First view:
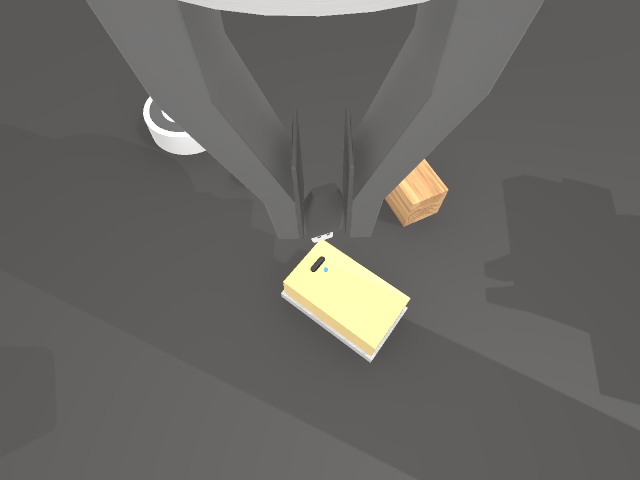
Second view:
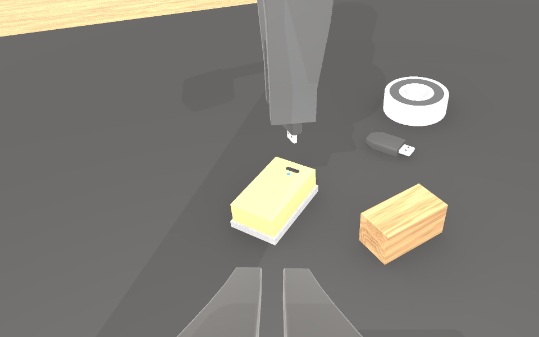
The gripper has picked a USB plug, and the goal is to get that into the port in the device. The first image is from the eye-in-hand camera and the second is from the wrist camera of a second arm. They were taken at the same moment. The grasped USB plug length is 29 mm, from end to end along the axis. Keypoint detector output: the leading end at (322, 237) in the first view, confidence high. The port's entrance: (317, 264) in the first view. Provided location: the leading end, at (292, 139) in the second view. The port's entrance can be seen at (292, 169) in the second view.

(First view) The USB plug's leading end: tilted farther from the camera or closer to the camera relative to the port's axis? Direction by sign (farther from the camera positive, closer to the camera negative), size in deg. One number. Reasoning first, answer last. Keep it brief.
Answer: Leading end at (322, 237)
20 mm back along its center line: (323, 207)
If it were straight, that would be at (324, 208)
The difference has a component of 1.0 px farther from the camera
At about 2.52 px/mm, that's 1.0 / 2.52 = 0.4 mm
Its rear end leans asin(0.4 / 20) = 1° that way, so its leading end points closer to the camera
So: -1

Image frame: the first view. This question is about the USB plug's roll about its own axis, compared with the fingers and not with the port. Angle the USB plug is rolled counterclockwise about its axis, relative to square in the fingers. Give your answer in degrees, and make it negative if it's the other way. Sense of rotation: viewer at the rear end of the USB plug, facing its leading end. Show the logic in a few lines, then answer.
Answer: Across its leading end, its midline runs from (312, 240) to (332, 234)
Square in the fingers, that would run from (311, 237) to (333, 237)
So it's rolled about 20° counterclockwise
So: 20

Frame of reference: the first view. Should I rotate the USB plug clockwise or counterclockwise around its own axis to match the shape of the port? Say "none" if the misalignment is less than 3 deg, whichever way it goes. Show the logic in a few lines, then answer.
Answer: Across its leading end, its midline runs from (312, 240) to (332, 234)
Matched to the port, that would run from (315, 245) to (328, 230)
So it's rolled about 32° clockwise
So: counterclockwise

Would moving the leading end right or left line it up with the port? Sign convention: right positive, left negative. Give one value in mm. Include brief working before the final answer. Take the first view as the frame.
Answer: Leading end at (322, 237), port at (317, 264)
Gap along the axis ≈ 21.8 mm
Pushed straight in, it lands at (320, 263)
Its miss has a component of 2.9 px right
Scale that way ≈ 2.38 px/mm
Offset = 2.9 / 2.38 = 1.2 mm
So: -1.2

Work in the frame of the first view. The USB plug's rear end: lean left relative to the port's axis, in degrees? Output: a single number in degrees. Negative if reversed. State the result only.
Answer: 0

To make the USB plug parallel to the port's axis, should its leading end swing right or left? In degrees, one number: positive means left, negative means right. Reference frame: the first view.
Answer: 0
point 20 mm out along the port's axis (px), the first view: (318, 241)
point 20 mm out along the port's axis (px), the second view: (291, 140)
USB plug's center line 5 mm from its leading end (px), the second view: (291, 131)
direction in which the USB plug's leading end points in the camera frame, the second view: [0.05, 0.78, 0.62]
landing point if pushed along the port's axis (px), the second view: (293, 171)
